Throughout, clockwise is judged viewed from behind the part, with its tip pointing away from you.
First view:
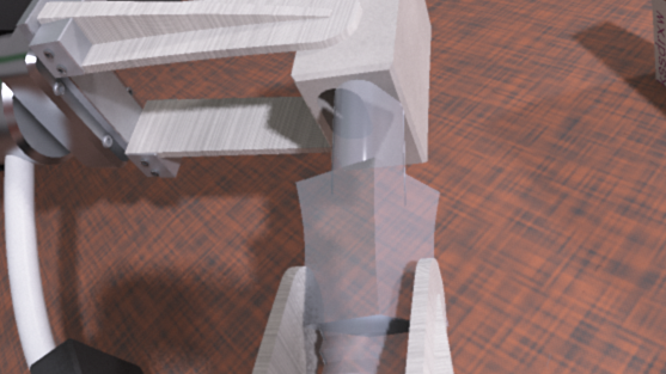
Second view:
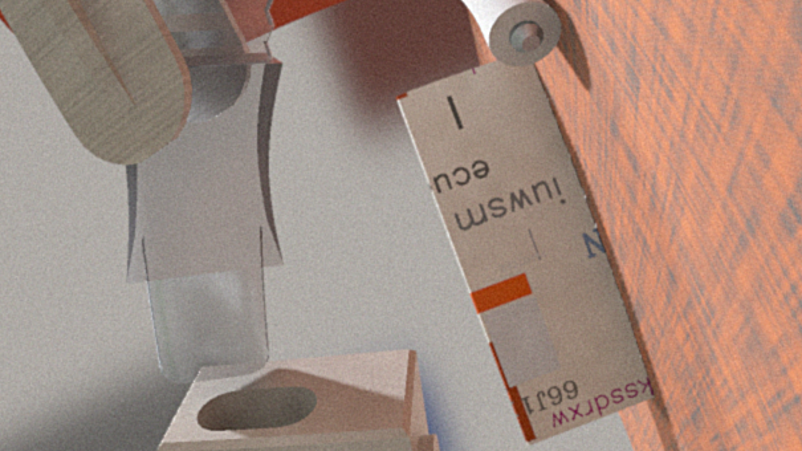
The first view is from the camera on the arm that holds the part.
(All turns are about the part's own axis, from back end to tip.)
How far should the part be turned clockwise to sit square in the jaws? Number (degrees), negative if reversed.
22
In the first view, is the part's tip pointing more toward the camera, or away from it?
away
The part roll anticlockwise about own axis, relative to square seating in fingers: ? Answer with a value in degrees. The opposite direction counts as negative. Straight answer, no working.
22
